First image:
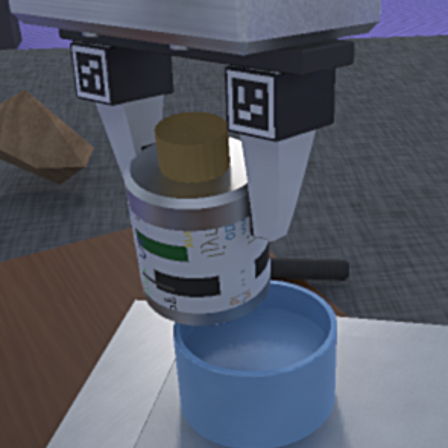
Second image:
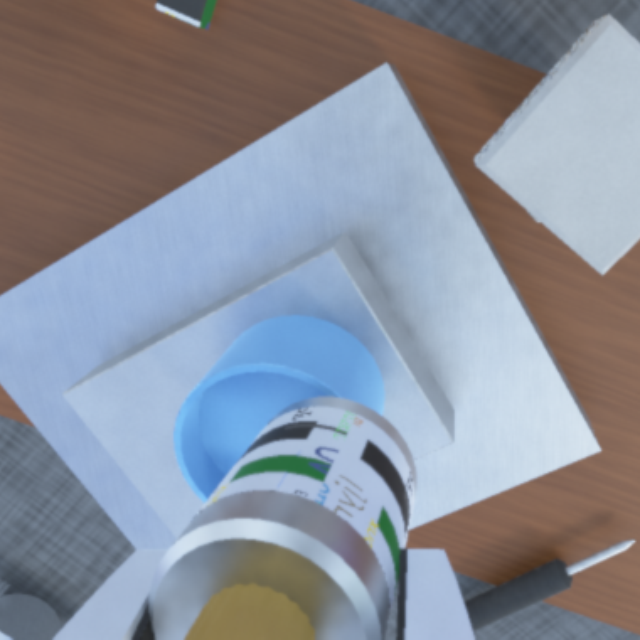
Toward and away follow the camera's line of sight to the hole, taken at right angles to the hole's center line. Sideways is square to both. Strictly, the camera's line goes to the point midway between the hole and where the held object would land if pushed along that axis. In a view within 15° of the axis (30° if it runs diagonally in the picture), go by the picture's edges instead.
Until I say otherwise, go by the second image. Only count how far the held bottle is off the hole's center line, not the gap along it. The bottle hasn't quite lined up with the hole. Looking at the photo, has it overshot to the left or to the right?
It has overshot to the right.

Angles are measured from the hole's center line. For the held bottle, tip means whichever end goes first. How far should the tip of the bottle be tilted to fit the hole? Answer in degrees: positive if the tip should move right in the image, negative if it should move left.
-5°

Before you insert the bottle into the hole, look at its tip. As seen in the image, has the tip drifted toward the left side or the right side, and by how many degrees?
The right side, 5 degrees

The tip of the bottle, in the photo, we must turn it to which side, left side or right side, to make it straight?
left

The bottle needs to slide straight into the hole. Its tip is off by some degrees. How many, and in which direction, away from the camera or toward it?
3 degrees, away from the camera.

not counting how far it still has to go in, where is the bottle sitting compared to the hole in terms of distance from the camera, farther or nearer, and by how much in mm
nearer, 9 mm

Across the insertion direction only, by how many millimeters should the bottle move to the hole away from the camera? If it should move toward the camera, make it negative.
+9 mm
